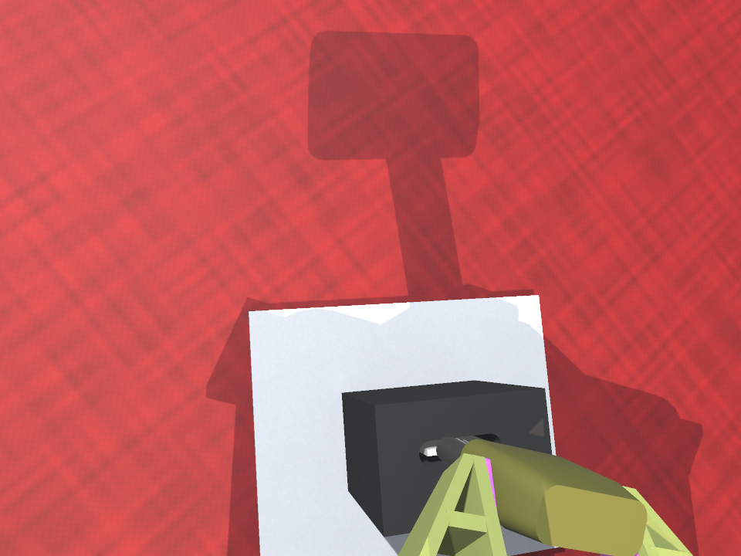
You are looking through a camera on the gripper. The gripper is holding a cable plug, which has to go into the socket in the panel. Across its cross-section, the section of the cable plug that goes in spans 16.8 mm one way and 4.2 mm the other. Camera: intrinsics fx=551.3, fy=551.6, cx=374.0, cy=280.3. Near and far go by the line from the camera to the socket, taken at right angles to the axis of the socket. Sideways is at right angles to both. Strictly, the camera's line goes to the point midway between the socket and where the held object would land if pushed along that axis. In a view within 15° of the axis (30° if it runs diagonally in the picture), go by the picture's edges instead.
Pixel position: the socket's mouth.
[461, 449]
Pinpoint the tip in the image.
[477, 454]
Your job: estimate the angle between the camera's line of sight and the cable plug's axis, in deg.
31.7°
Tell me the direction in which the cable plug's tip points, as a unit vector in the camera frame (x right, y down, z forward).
[-0.30, 0.03, 0.95]
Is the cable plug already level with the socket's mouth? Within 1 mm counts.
no
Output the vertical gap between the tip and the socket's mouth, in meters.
0.0097 m
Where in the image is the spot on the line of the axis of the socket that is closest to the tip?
[481, 458]
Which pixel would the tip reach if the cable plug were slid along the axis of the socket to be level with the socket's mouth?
[457, 446]
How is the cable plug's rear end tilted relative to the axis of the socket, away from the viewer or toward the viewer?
away
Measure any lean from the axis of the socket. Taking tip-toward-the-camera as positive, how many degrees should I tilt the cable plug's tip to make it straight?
-6.0 degrees
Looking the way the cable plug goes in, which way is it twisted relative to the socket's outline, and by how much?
Clockwise, 17.8°
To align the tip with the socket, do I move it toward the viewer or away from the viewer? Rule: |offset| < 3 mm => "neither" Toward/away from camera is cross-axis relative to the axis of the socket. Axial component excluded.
neither
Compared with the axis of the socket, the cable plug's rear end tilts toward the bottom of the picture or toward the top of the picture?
down
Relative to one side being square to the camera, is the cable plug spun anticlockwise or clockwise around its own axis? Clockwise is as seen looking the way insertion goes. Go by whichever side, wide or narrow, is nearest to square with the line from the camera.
anticlockwise
